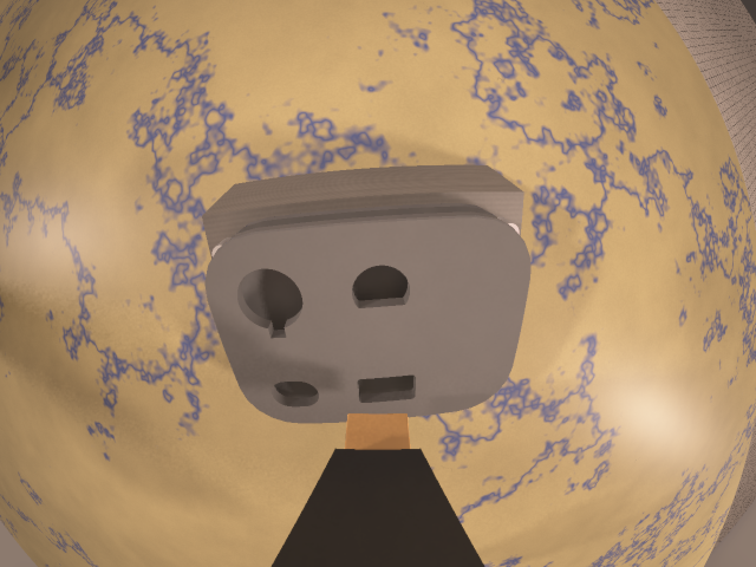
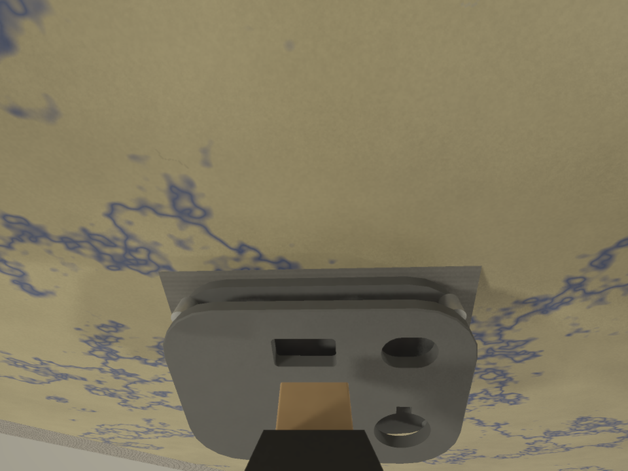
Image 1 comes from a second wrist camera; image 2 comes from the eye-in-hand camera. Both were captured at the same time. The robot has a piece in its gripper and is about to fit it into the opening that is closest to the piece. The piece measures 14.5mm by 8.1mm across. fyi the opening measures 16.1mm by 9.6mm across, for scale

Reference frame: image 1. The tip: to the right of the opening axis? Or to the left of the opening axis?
Left

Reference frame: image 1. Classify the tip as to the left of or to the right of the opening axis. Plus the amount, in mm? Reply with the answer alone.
Left, 3.2 mm

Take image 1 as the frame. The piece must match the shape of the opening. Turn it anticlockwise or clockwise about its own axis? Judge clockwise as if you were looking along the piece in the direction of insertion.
Anticlockwise

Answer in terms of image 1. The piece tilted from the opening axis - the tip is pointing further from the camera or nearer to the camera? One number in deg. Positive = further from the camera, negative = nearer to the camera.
-1

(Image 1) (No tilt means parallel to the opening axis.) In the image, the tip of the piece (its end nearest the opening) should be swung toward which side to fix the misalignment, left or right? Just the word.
left

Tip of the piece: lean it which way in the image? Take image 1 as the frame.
Left

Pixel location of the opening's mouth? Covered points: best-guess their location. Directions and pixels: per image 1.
(386, 389)

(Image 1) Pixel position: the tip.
(377, 423)

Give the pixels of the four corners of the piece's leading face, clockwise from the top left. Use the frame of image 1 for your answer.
(347, 413), (407, 413), (405, 432), (349, 432)

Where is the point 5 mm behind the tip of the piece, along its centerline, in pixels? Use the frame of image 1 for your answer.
(377, 439)

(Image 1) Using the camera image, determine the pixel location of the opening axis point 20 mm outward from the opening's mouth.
(393, 448)

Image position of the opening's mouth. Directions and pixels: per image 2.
(304, 353)

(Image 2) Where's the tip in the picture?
(314, 394)

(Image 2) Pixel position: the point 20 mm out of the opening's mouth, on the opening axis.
(296, 430)

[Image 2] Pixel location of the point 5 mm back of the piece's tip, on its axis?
(314, 415)

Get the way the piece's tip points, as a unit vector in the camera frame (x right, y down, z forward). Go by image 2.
[0.00, -0.45, 0.89]

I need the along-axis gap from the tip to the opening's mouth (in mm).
11.9 mm

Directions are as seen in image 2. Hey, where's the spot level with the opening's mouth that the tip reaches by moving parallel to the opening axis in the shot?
(317, 353)

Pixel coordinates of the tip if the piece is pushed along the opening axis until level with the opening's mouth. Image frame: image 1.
(375, 390)

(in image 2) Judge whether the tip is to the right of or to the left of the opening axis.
Right

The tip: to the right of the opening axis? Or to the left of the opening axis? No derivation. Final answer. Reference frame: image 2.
Right
